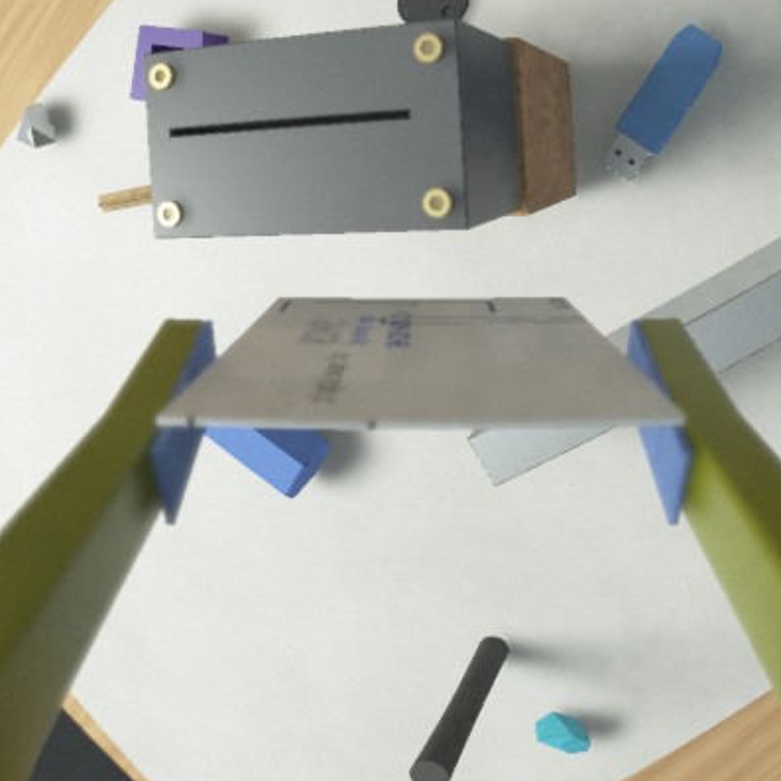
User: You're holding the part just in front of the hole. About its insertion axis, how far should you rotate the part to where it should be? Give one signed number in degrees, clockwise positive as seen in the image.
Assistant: -3°

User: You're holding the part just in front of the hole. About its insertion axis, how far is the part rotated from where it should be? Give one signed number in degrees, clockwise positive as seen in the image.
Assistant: +3°

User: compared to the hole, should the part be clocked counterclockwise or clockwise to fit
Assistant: counterclockwise

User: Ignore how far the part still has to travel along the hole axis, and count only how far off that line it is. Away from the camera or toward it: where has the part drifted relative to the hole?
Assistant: Toward it

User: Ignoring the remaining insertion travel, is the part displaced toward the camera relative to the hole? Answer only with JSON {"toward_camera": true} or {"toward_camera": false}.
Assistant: {"toward_camera": true}

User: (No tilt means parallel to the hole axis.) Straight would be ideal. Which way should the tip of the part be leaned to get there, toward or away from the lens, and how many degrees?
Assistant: Toward the lens, 17°

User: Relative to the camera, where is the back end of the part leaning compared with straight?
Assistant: Toward the camera

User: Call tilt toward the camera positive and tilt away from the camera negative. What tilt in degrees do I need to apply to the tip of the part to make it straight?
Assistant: +17°

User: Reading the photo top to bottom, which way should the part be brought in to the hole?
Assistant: Toward the top
